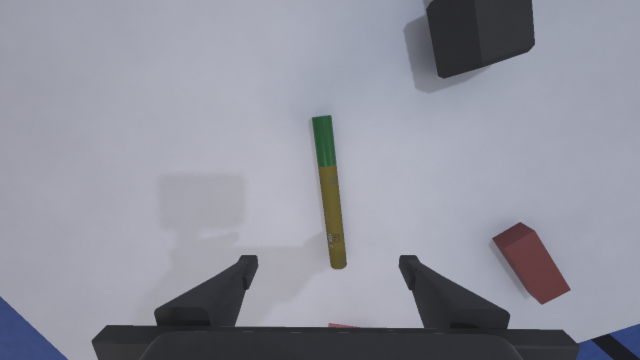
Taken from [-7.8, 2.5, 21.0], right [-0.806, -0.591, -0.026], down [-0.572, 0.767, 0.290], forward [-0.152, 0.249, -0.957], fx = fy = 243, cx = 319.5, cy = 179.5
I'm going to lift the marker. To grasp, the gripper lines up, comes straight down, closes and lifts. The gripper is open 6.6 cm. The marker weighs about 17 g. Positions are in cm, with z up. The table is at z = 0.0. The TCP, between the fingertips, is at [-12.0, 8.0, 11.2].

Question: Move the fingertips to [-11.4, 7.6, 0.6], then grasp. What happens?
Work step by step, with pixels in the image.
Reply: Open fingertips: [287, 181] and [362, 180]
Their height above the table: 0.6 cm
Way in: clear.
The fingers overlap it by 1.0 cm from their tips.
Width at the pads: 1.6 cm
Once gripped, the pads press on it about 5° from head-on.
Weight: about 17 g
Center of mass: [330, 196], 1.4 cm horizontally from the middle of where it's gripped
The pads can hold that.
Answer: It's held firmly, and lifts cleanly.
